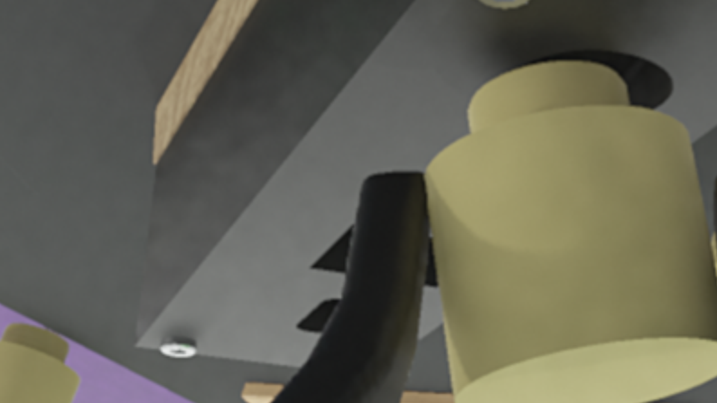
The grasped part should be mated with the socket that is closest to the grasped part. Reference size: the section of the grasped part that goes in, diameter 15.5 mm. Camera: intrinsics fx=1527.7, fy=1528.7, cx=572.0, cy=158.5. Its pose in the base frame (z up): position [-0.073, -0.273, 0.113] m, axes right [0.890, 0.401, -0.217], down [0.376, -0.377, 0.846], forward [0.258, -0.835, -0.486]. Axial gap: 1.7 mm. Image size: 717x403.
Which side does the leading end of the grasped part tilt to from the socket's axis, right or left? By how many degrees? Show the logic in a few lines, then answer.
Leading end at (546, 95)
20 mm back along its center line: (579, 291)
If it were straight, that would be at (544, 292)
The difference has a component of 35.0 px right
At about 10.86 px/mm, that's 35.0 / 10.86 = 3.2 mm
Its tail end leans asin(3.2 / 20) = 9° that way, so its leading end points left
So: 9° left

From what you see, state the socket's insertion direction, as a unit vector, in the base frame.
[-0.24, 0.01, -0.97]

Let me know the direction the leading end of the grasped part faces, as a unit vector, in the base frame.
[-0.39, -0.03, -0.92]

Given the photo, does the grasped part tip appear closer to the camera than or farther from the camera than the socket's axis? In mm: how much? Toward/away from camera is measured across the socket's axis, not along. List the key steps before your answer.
Leading end at (546, 95), socket at (591, 88)
Gap along the axis ≈ 1.7 mm
Pushed straight in, it lands at (546, 80)
Its miss has a component of 8.2 px closer to the camera
Scale that way ≈ 4.54 px/mm
Offset = 8.2 / 4.54 = 1.8 mm
So: 1.8 mm closer

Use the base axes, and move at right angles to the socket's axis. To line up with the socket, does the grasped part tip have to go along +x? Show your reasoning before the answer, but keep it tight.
Move right ≈ 4.4 mm, along [0.89, 0.40, -0.22]
Move farther from the camera ≈ 1.8 mm, along [0.38, -0.92, -0.11]
x: 4.4 × 0.89 + 1.8 × 0.38 = 4.6 mm
So: yes

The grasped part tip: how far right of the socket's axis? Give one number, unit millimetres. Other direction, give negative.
-4.4

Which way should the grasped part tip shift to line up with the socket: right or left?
right

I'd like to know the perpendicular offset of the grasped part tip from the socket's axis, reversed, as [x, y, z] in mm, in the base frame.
[4.6, 0.1, -1.1]

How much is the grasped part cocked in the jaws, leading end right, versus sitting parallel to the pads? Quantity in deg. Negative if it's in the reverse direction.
-9

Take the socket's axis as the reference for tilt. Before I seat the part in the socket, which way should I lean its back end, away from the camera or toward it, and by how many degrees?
Toward the camera, by 2 degrees.
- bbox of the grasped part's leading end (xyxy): [471, 61, 620, 127]
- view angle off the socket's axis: 64°
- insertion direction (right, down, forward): [0.00, -0.92, 0.40]
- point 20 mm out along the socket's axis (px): (592, 280)
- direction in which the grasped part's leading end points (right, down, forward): [-0.16, -0.92, 0.37]
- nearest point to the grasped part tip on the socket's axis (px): (591, 104)
